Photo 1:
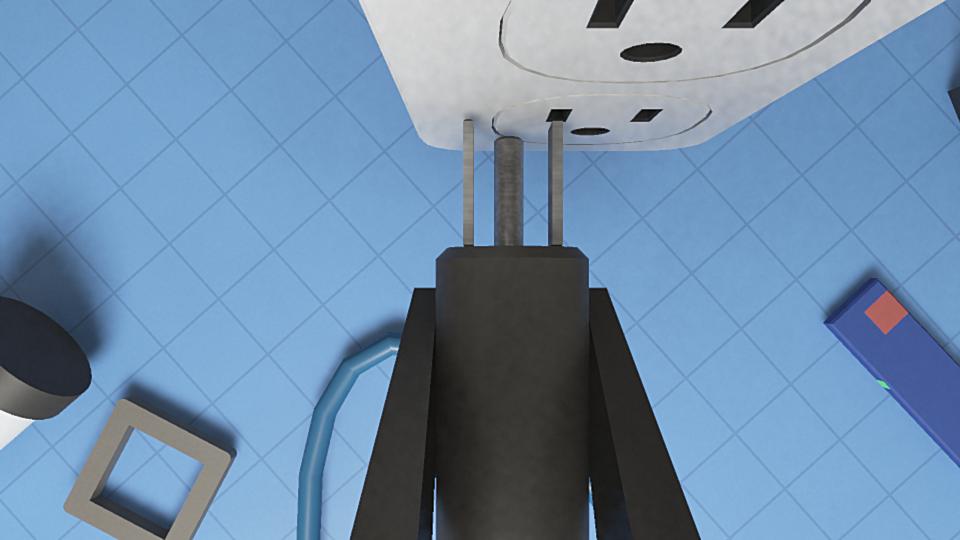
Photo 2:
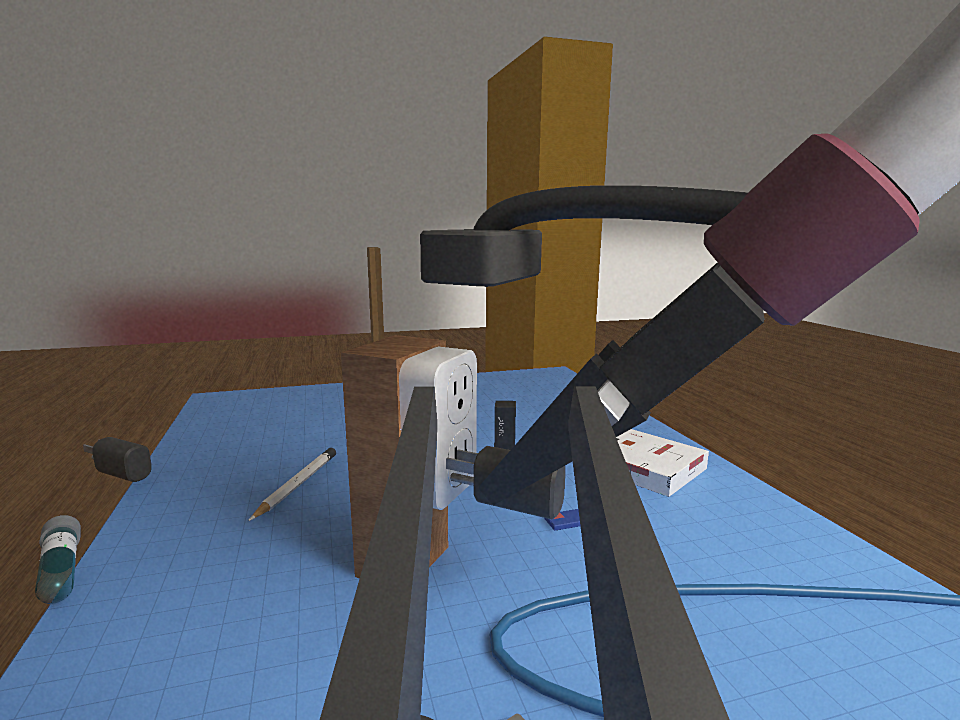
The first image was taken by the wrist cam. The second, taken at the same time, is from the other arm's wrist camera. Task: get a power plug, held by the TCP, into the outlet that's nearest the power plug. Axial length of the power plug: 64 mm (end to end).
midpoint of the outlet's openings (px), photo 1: (596, 123)
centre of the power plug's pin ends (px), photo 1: (510, 130)
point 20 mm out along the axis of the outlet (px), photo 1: (596, 253)
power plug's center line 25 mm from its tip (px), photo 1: (510, 293)
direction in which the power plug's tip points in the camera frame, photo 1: [0.00, -1.00, 0.01]
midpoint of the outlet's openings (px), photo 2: (460, 457)
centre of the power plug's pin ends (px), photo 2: (451, 467)
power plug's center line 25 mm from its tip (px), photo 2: (491, 475)
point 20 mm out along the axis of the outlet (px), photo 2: (491, 463)
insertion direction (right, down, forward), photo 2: [-0.90, -0.12, 0.41]
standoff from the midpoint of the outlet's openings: 1.0 mm
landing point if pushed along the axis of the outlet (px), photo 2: (450, 466)
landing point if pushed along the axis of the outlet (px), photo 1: (510, 124)

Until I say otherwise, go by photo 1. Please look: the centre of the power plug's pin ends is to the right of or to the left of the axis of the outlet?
left

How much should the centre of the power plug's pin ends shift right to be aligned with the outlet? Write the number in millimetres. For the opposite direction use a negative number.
13.1

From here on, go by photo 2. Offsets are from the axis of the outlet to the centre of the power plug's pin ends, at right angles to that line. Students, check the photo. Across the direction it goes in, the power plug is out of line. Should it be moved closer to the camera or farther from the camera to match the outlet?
Farther

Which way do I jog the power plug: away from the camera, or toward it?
away
